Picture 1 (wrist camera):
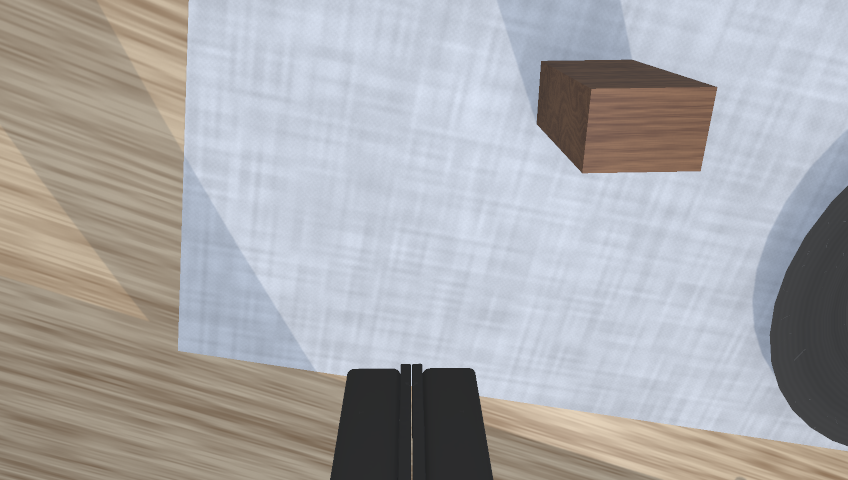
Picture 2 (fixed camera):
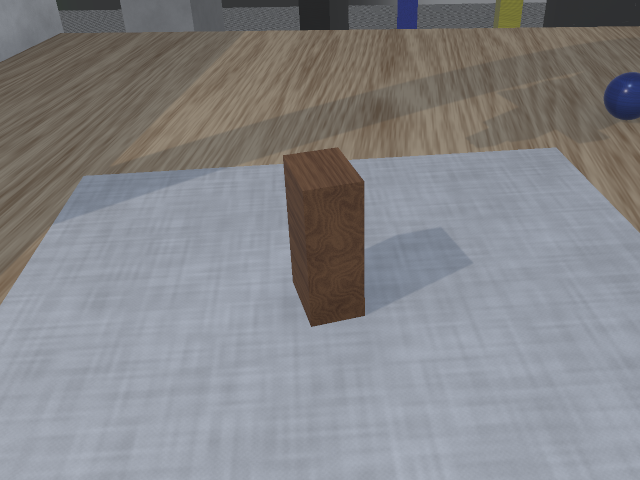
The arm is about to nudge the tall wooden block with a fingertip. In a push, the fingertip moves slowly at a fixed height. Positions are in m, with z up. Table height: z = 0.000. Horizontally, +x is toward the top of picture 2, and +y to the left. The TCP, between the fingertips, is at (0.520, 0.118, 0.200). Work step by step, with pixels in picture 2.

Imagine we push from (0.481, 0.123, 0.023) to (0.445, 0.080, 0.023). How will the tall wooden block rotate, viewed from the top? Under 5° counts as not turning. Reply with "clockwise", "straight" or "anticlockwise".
Center of mass: (324, 237)
Path: (251, 233) to (320, 263)
The line of the push goes through the center of mass.
That leaves almost no lever to turn it.
Answer: straight
